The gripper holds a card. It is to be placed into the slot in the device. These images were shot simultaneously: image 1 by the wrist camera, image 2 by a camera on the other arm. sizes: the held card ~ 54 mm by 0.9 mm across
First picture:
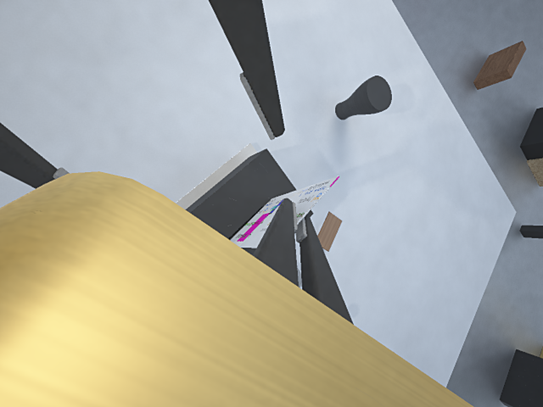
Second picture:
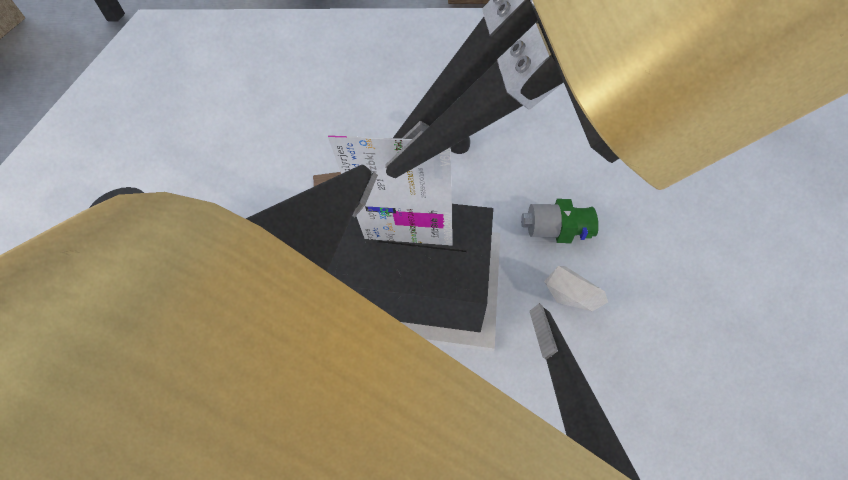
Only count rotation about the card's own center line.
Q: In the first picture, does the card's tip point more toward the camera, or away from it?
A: Away
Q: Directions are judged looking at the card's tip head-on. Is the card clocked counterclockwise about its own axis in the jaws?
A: Yes
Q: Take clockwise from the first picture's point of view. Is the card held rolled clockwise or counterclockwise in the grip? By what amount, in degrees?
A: Clockwise, 13°
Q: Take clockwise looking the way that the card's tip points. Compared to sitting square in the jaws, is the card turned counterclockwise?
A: No
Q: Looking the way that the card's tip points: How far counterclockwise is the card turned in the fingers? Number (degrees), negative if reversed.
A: -13
